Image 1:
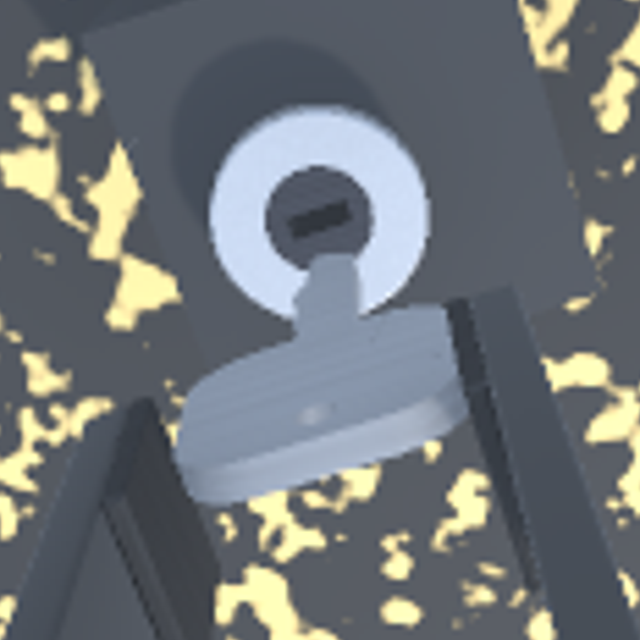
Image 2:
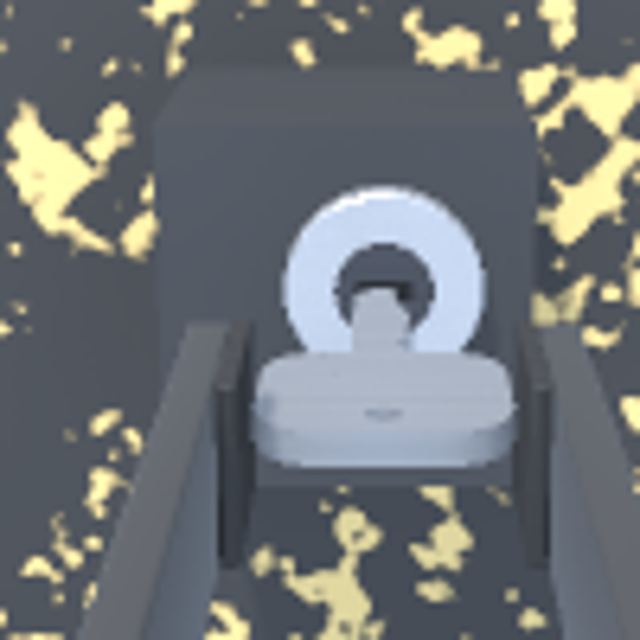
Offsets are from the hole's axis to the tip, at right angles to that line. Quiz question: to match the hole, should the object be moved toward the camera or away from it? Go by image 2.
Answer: Away from it

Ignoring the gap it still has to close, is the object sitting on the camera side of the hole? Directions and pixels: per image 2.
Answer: Yes

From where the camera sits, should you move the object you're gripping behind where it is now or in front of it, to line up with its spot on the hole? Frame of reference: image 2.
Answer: Behind
